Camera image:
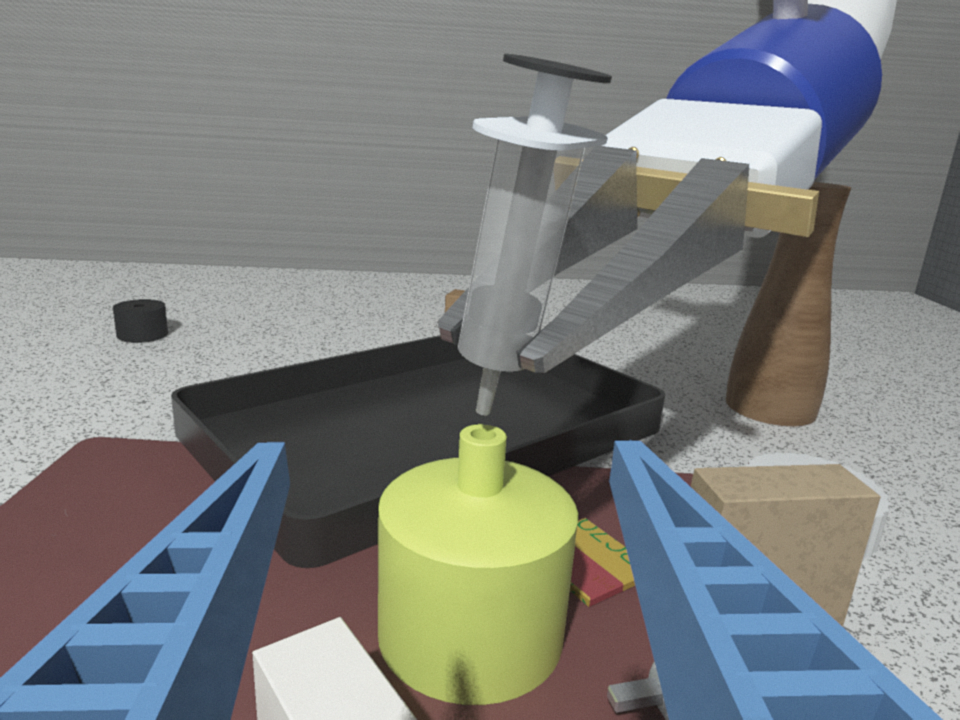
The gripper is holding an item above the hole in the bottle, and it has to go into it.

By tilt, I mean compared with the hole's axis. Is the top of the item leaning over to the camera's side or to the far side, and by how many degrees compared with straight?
To the camera's side, 6 degrees.

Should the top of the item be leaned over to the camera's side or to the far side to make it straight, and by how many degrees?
To the far side, 6 degrees.

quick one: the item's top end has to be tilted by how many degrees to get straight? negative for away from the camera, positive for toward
-6°

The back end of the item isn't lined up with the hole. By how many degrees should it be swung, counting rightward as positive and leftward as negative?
-7°

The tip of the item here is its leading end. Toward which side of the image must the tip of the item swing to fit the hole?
Right

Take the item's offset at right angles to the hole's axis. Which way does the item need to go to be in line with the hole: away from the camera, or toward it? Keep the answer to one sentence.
It needs to go away from the camera.

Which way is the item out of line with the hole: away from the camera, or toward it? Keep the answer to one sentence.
It is out of line toward the camera.
